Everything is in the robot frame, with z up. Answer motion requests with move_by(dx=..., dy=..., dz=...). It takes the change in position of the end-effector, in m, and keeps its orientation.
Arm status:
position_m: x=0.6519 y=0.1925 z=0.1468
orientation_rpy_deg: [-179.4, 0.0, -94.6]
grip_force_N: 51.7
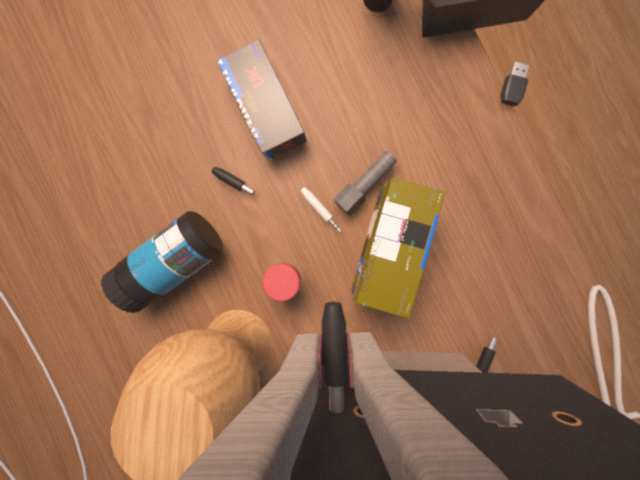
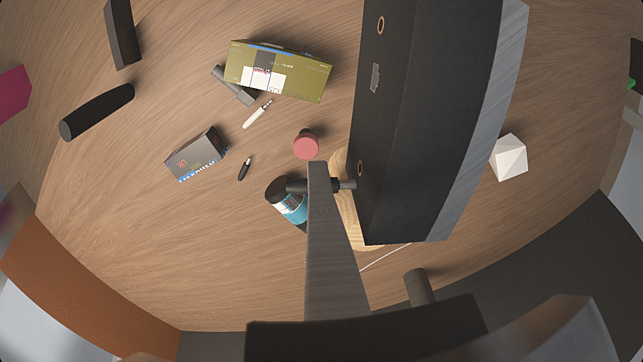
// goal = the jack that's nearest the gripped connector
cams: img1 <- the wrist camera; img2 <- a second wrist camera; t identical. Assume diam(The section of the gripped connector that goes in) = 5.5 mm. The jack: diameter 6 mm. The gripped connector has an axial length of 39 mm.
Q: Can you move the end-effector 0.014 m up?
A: move_by(dx=0.0000, dy=0.0000, dz=0.0140)
